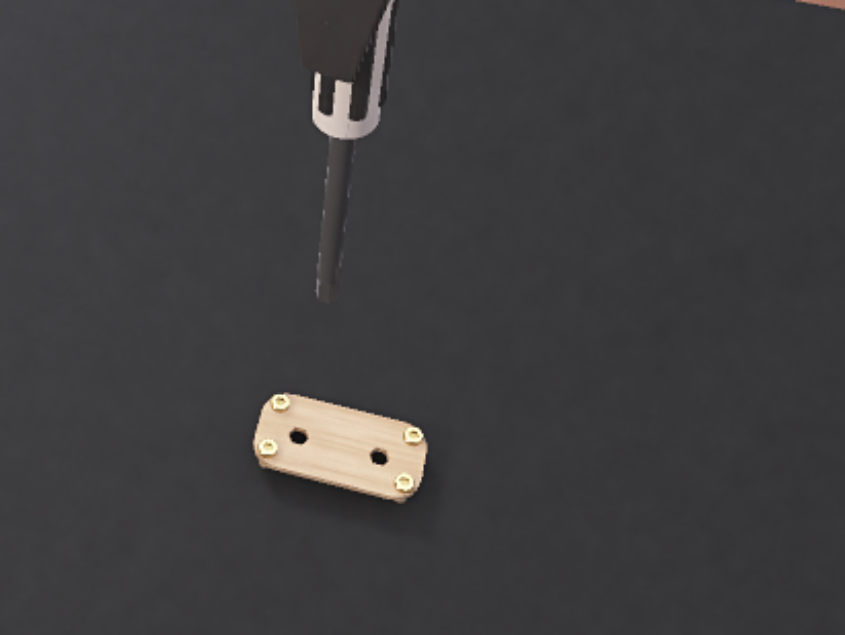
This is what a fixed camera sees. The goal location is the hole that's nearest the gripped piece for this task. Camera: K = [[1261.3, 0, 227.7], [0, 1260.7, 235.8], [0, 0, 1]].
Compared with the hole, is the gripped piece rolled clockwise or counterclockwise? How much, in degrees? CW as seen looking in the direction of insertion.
Can't tell exactly from this view: probably between 30° clockwise and 0°. A closer look or another angle would help.
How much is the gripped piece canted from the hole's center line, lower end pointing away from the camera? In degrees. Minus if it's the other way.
+1
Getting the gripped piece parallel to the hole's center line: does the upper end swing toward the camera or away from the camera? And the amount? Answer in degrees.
away, 1°
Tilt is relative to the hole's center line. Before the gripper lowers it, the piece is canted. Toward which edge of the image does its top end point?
Left
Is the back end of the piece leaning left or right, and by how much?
Left, 3°
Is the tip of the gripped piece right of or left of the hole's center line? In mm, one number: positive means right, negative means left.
0
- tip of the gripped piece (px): [326, 295]
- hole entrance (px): [298, 435]
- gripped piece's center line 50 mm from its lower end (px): [338, 183]
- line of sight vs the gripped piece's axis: 37°
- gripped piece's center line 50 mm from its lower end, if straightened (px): [348, 182]
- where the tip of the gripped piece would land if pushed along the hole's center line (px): [298, 437]
